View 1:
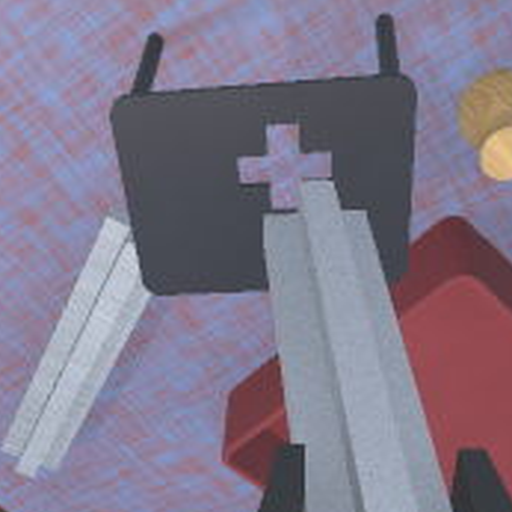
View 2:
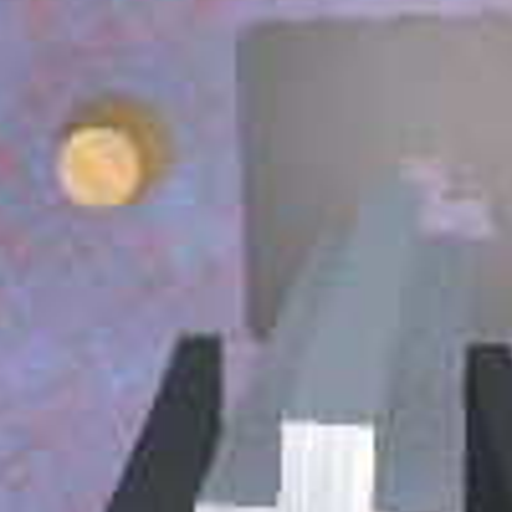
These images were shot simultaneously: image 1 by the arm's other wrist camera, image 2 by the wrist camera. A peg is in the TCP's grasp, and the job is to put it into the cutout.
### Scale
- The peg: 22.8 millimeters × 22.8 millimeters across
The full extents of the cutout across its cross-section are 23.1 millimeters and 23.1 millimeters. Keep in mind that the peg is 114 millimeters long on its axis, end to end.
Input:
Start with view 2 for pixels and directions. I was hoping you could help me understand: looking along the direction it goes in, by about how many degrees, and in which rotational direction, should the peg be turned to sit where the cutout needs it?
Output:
3.9° counterclockwise

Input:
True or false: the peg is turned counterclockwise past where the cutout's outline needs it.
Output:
False

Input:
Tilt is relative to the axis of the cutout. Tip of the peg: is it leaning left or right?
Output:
Right.

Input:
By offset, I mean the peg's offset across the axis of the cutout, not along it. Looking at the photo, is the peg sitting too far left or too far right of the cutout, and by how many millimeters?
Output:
Too far left, 7 mm

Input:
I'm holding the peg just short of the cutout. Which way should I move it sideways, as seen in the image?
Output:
Right.
